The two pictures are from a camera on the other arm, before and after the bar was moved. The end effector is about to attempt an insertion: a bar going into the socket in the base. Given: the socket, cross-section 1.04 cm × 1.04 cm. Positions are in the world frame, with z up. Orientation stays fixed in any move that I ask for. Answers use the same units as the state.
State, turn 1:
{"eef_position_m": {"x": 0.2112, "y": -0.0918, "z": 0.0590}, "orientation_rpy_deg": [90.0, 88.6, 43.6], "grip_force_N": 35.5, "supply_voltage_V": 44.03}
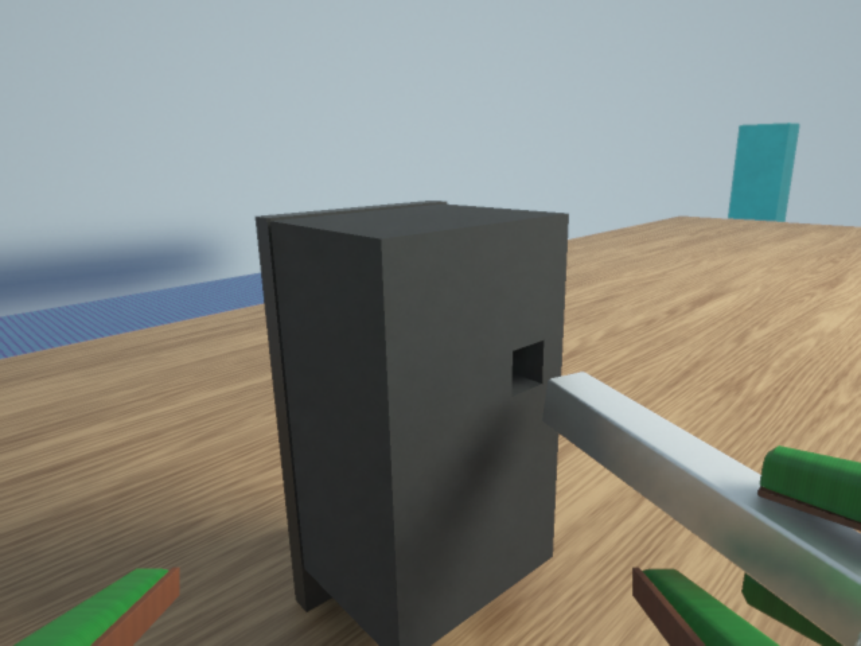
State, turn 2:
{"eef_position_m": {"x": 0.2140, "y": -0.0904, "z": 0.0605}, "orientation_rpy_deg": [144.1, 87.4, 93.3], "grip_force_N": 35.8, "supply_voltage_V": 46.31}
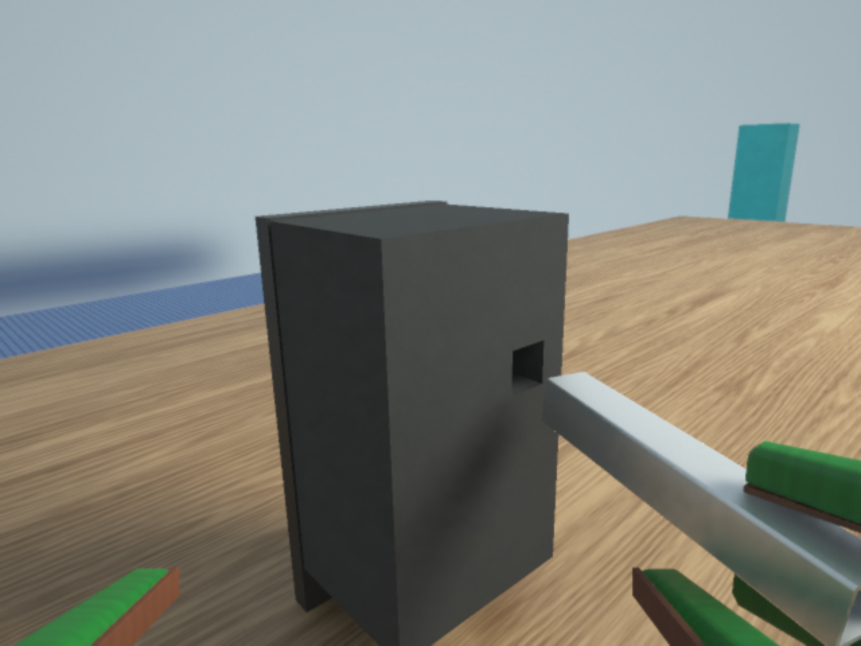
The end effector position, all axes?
{"x": 0.2140, "y": -0.0904, "z": 0.0605}

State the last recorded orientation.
[144.1, 87.4, 93.3]
